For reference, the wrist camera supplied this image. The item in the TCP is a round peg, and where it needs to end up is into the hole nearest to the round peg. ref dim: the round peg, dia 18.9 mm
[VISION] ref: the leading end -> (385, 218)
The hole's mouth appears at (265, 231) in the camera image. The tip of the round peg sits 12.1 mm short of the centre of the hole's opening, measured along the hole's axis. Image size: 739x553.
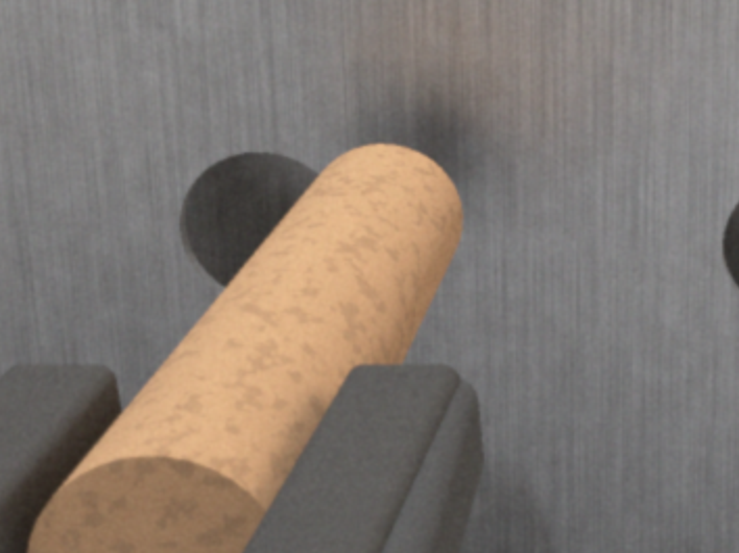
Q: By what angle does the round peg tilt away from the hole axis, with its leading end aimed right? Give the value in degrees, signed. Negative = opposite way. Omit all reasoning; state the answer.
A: -2
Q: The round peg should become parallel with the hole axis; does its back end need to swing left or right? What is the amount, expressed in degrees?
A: left, 2 degrees
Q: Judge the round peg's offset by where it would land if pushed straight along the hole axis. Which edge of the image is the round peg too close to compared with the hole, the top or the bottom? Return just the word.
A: top
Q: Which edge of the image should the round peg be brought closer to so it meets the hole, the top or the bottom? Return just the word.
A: bottom
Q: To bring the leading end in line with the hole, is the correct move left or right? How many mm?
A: left, 19.7 mm
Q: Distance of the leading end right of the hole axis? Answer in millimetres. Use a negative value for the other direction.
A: 19.7
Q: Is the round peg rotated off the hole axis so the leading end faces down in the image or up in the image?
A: down
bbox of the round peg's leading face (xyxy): [307, 144, 462, 290]
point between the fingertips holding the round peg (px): (242, 428)
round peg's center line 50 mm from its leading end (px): (251, 427)
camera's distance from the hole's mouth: 20.3 cm
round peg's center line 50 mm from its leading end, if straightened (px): (229, 455)
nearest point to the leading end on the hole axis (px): (230, 273)
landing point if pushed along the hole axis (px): (410, 179)
